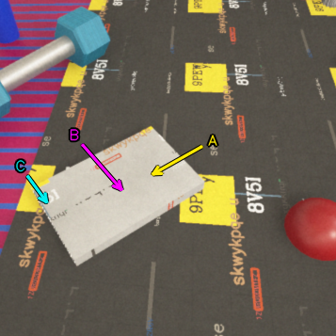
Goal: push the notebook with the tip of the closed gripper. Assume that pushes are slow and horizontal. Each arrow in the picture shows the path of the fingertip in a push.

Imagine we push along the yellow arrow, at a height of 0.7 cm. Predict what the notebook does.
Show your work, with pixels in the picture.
The push goes from (201, 146) to (153, 173).
In the picture, it goes mostly left.
The center of mass is at (118, 188).
The push's line passes through the center of mass.
Pushing left, through the center of mass, slides it with almost no turn.
Answer: It slides along with almost no turn.
